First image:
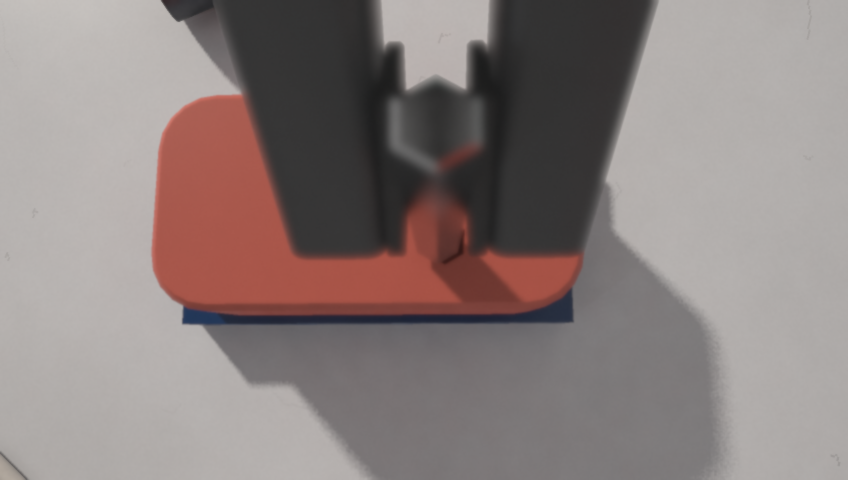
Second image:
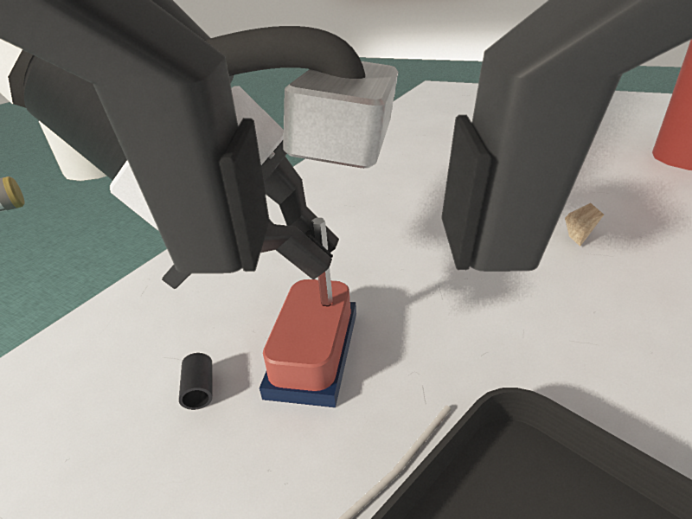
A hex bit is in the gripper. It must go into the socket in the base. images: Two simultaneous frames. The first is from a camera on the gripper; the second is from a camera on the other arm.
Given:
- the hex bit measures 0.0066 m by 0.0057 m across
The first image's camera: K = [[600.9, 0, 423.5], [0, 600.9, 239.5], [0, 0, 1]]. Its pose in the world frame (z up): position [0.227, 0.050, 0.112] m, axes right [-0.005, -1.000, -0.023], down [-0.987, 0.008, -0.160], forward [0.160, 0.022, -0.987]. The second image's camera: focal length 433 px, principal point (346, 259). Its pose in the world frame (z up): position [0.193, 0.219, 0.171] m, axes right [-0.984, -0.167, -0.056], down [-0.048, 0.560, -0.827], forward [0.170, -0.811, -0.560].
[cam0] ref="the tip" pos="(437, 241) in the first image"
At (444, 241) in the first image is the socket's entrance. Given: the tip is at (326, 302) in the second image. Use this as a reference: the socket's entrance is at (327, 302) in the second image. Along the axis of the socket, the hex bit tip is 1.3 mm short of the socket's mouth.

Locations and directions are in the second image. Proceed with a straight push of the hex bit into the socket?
Not yet. Shift the hex bit 1 mm away from the camera. Then guide it straight in.
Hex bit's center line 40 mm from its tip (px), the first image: (436, 160)
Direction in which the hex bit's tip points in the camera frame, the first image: [0.02, 0.16, 0.99]
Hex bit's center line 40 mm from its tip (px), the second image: (319, 236)
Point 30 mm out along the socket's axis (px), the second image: (322, 255)
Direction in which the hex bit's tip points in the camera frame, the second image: [0.06, 0.83, 0.56]
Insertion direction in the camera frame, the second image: [0.06, 0.83, 0.56]
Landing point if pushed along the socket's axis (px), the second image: (327, 304)
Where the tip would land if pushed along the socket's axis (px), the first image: (437, 243)

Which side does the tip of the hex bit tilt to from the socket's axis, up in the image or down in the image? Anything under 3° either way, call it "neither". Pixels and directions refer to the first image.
neither
